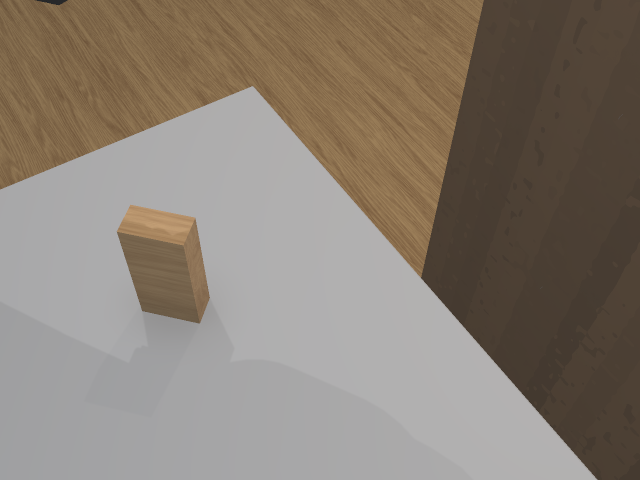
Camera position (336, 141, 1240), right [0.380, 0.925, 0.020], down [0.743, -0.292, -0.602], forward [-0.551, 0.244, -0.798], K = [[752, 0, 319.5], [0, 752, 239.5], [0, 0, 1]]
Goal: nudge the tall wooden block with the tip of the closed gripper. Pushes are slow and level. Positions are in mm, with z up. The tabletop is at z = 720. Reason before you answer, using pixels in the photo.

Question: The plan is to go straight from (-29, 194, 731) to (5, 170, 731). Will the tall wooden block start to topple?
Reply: Center of mass: (167, 267)
Path: (199, 264) to (182, 305)
The push is 11 mm up, and the edge of the base is 14 mm past the center of mass.
Tipping takes table friction over about 1.3, and most tables have less.
Answer: No
